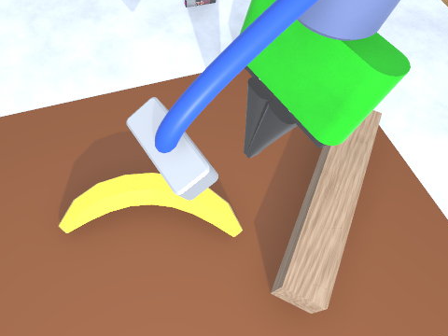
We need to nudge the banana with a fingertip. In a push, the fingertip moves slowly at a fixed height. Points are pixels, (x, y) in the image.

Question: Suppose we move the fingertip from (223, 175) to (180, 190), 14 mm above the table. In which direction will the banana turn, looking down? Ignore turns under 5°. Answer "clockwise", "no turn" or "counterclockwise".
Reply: clockwise
